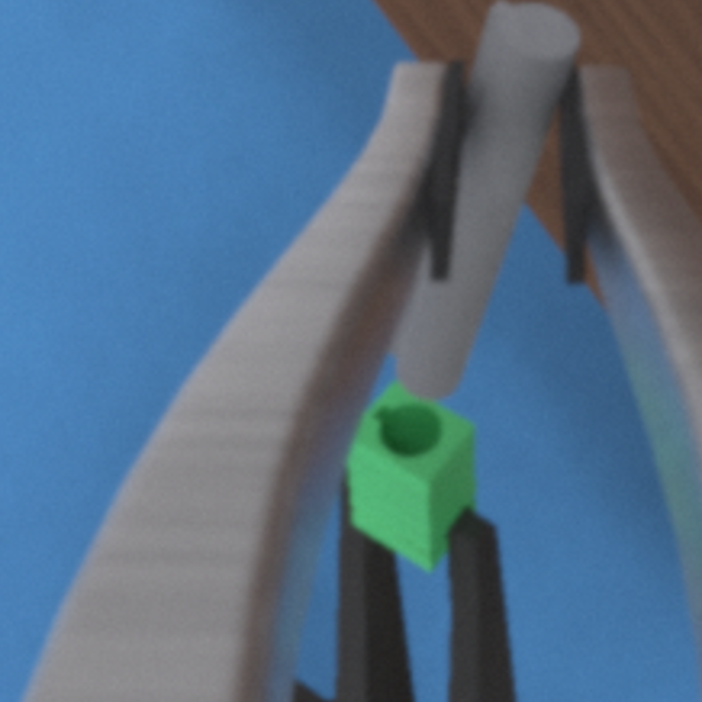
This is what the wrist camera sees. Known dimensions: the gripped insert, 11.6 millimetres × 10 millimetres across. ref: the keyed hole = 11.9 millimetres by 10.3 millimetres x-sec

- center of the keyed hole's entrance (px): [410, 429]
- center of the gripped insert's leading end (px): [428, 371]
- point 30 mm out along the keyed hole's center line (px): [404, 300]
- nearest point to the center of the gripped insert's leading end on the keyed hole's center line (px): [406, 341]
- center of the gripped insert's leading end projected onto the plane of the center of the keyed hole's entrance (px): [431, 460]

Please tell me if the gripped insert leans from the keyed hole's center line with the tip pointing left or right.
left

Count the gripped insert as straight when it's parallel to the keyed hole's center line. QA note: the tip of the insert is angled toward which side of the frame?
Left

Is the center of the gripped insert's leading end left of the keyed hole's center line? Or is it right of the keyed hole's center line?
right

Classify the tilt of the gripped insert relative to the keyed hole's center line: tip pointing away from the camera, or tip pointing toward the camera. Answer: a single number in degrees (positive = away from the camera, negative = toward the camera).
5

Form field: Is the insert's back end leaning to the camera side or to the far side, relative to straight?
The back end leans 5° to the camera side.

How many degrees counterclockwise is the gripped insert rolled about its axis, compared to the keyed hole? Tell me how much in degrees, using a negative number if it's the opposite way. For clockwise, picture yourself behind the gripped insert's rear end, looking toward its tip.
2

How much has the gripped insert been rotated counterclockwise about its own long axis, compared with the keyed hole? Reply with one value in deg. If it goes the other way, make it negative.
2

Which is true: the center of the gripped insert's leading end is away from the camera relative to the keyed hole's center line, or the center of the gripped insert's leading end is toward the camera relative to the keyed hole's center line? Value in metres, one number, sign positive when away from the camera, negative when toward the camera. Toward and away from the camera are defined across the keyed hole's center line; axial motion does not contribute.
-0.0060
